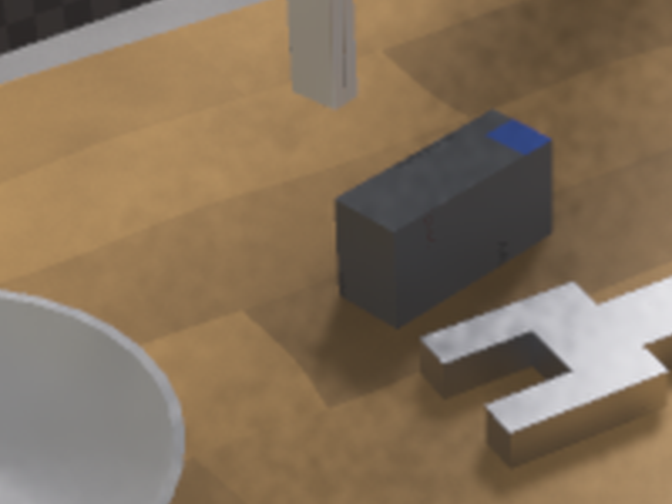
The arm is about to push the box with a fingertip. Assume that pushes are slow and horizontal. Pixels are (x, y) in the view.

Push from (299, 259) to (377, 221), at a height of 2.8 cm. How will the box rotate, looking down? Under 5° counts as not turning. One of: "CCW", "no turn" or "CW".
no turn
